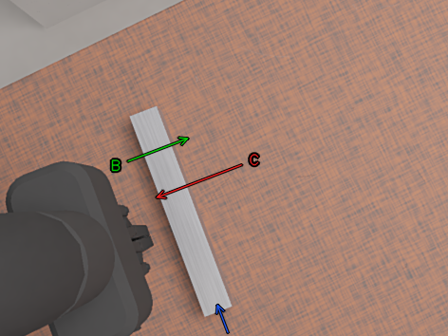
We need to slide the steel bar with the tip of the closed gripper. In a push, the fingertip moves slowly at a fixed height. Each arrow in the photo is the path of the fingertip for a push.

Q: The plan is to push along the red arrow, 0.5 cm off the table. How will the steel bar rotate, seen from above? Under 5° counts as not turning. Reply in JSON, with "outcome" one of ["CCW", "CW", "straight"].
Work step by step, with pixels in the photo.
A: The push goes from [241, 164] to [157, 197].
In the photo, it goes mostly left.
The center of mass is at [182, 210].
The push's line passes above the center of mass.
Pushing left, above the center of mass, turns it counterclockwise.
Answer: {"outcome": "CCW"}
